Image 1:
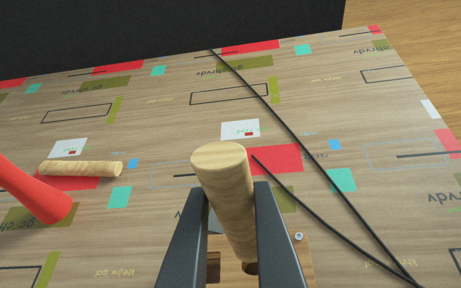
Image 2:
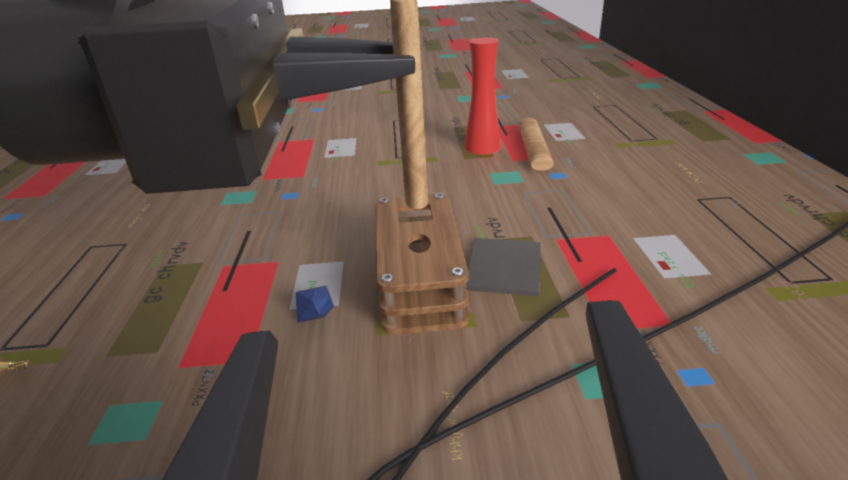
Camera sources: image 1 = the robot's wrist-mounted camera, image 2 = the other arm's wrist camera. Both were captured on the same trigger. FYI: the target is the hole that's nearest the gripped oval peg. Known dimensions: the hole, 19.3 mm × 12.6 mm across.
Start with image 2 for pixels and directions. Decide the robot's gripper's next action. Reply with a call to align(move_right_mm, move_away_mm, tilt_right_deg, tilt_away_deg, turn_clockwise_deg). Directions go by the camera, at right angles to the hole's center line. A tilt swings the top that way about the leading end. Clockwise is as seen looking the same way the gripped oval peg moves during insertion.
align(-0.1, 0.0, 0, 0, 0)
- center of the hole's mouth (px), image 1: (255, 265)
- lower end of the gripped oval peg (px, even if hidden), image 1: (251, 252)
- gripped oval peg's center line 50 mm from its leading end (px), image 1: (238, 216)
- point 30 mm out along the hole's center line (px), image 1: (250, 250)
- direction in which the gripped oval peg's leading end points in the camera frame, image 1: [0.17, 0.63, 0.76]
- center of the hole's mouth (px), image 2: (419, 243)
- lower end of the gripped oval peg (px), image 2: (416, 201)
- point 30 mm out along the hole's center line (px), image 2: (415, 193)
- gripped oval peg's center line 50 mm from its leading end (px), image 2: (410, 105)
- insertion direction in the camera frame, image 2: [0.05, 0.84, 0.53]
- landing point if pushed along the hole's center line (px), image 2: (419, 243)
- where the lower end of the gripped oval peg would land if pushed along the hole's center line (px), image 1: (255, 264)
